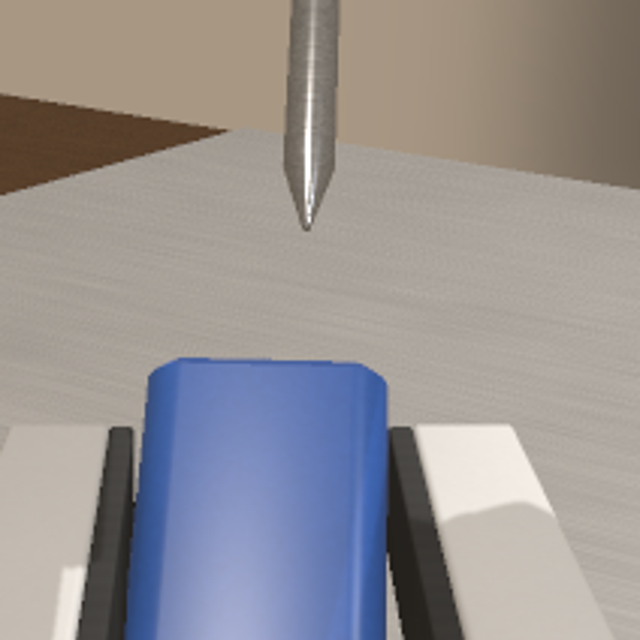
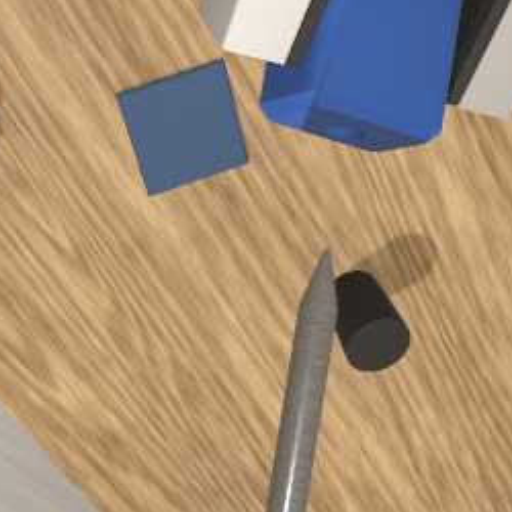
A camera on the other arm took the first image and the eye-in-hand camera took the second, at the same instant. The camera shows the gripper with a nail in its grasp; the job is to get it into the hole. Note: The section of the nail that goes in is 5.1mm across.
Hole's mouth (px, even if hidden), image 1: (265, 406)
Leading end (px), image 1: (306, 228)
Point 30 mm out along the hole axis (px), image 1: (279, 158)
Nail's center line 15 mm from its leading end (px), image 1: (311, 110)
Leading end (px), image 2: (327, 249)
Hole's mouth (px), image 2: (345, 132)
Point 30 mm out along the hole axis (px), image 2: (309, 353)
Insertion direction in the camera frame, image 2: [0.16, -0.99, 0.01]
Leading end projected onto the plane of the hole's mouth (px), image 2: (348, 121)
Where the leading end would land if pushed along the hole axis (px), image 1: (300, 375)
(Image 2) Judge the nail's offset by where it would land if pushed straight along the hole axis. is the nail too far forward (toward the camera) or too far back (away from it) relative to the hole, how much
too far forward, 6.3 mm
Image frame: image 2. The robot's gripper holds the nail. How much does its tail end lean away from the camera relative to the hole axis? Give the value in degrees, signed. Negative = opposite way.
0
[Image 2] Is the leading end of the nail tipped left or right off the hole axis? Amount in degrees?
0°
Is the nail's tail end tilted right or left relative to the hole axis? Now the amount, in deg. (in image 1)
0°
